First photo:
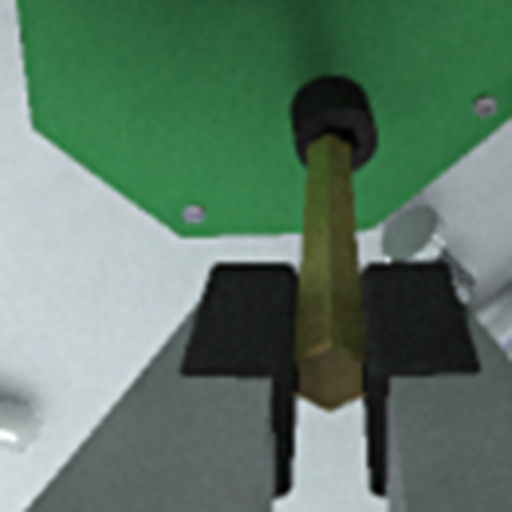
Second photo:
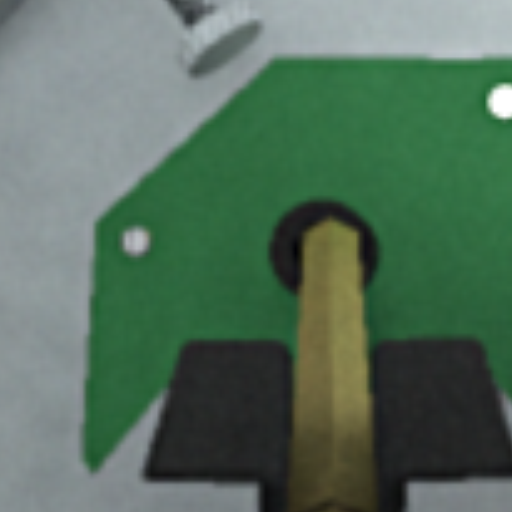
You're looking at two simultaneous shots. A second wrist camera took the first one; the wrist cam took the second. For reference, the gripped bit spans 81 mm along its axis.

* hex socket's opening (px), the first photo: (336, 143)
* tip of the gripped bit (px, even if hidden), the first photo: (329, 156)
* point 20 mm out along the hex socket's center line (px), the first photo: (352, 215)
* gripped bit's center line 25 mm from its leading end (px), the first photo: (329, 201)
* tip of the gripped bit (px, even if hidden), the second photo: (331, 245)
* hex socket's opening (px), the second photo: (321, 250)
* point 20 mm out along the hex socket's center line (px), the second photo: (302, 241)
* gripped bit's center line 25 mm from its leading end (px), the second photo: (331, 306)
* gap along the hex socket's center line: 3 mm
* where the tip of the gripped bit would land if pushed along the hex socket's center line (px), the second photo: (333, 246)
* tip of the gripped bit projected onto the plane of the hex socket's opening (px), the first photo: (327, 146)
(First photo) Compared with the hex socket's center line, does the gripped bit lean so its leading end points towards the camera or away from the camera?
away
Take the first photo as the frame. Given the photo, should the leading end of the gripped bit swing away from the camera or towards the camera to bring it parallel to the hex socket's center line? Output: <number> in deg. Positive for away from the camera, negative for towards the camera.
-22
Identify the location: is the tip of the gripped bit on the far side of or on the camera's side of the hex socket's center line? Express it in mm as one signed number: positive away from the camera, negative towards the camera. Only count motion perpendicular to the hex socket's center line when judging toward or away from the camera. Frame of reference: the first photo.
0
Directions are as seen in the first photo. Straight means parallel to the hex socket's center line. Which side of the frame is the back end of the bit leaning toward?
Left
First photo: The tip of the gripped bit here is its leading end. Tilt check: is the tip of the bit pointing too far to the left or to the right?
right
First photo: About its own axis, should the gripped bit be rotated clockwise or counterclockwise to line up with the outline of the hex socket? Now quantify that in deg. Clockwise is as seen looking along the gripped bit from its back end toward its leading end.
21 degrees counterclockwise
